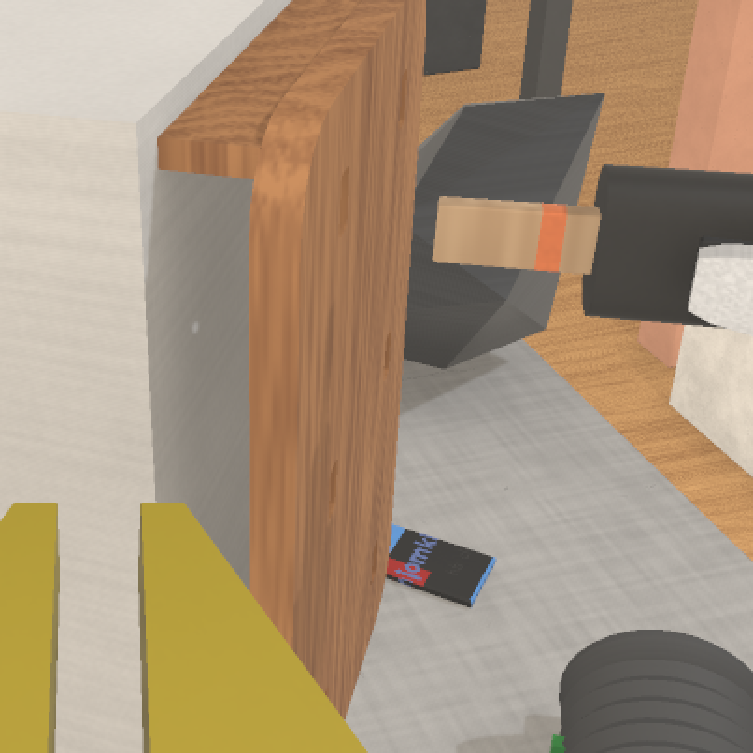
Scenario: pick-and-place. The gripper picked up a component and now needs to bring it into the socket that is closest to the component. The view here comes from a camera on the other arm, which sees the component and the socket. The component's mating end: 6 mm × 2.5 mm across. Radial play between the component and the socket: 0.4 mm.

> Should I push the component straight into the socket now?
Not yet. Swing the component's tail end 2° toward the bottom of the picture and 8° toward the viewer, pivoting on its tip. Shift the component 2 mm toward the top of the picture. Then slide it straight in.

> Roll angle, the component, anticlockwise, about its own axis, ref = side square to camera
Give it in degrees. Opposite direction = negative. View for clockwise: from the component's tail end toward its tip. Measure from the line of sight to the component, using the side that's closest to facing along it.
+24

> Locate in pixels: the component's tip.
(435, 229)

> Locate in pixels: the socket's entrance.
(344, 202)

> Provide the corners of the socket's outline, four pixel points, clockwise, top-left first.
(349, 163), (346, 226), (338, 241), (341, 176)

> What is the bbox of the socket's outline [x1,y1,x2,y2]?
[338, 163, 349, 241]

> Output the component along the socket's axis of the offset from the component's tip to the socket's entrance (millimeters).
9

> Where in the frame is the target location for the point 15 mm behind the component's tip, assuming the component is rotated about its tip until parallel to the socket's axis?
(606, 248)

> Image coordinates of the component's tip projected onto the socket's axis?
(438, 212)

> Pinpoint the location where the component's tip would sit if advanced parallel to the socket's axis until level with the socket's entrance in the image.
(342, 218)
